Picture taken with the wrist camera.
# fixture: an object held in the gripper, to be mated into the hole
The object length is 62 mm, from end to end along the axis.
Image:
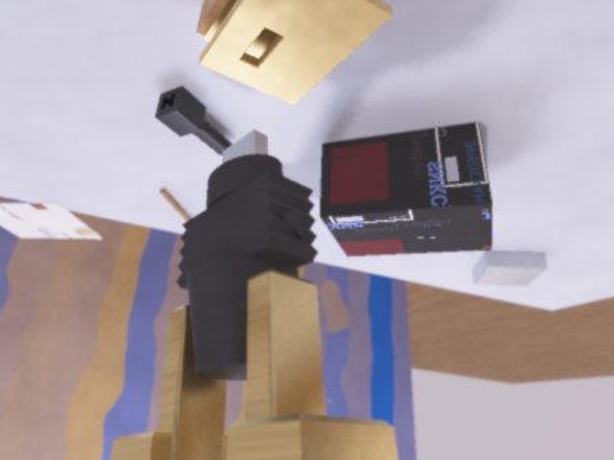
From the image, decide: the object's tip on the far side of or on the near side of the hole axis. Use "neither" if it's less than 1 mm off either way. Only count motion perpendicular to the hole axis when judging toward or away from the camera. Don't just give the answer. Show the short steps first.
Tip at [244, 143], hole at [260, 49]
Gap along the axis ≈ 31.3 mm
Pushed straight in, it lands at [255, 62]
Its miss has a component of 13.9 px to the far side
Scale that way ≈ 2.2 px/mm
Offset = 13.9 / 2.2 = 6.3 mm
Answer: Far side

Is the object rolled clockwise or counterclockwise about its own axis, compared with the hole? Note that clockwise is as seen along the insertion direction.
Clockwise

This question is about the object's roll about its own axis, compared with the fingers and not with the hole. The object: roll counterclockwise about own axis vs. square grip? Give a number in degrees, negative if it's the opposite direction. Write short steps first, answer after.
Across its tip, its midline runs from [238, 140] to [250, 146]
Square in the fingers, that would run from [238, 140] to [250, 146]
So it's rolled about 0°
Answer: 0

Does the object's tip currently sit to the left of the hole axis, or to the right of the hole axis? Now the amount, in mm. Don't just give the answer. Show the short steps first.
Tip at [244, 143], hole at [260, 49]
Gap along the axis ≈ 31.3 mm
Pushed straight in, it lands at [255, 62]
Its miss has a component of 3.8 px left
Scale that way ≈ 3.15 px/mm
Offset = 3.8 / 3.15 = 1.2 mm
Answer: Left, 1.2 mm

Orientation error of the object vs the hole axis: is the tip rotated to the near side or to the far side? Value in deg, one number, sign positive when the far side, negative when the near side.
4

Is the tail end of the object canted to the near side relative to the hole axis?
Yes

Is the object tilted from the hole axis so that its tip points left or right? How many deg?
Left, 5°

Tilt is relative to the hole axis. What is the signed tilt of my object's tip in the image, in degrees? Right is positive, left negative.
-5°

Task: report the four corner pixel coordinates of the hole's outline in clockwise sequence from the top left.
[265, 28], [283, 37], [257, 67], [240, 59]

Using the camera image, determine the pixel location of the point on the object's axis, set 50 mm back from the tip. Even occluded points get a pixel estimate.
[241, 317]

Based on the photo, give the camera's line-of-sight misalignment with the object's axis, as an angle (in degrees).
54°

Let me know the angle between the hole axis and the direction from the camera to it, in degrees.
46°

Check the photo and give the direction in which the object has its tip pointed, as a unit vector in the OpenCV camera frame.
[-0.01, -0.84, 0.55]

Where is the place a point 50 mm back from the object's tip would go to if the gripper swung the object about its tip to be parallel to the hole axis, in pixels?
[221, 319]

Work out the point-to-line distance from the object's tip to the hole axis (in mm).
6.4 mm
